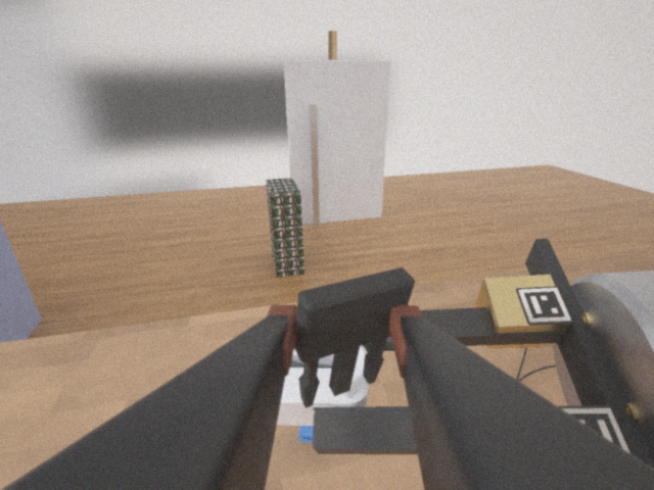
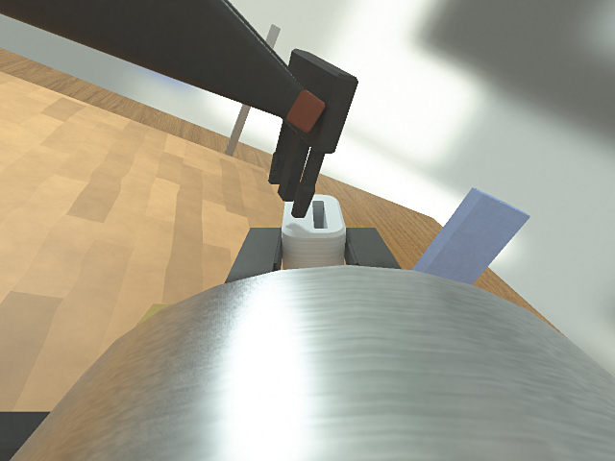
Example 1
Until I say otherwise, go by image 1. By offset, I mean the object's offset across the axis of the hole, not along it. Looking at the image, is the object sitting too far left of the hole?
No
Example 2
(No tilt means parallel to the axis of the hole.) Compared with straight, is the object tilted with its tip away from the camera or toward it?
It's tilted with its tip toward the camera.
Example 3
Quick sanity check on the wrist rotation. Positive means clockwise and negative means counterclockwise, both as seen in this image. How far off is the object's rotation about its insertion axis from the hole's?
-26.2°
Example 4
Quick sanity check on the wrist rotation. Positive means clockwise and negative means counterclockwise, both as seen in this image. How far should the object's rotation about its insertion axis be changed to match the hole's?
26.2°
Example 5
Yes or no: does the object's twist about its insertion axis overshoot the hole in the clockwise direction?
No
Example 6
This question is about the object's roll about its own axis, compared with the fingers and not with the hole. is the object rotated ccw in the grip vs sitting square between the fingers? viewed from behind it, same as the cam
yes
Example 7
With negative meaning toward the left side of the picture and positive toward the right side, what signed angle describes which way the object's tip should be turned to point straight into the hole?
+9.2°
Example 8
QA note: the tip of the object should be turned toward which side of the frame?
Right
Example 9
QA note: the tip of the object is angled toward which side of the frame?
Left
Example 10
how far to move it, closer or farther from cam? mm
farther, 14.9 mm
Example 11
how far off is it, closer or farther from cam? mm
closer, 14.9 mm
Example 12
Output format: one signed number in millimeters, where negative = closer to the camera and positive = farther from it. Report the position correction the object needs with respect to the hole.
14.9
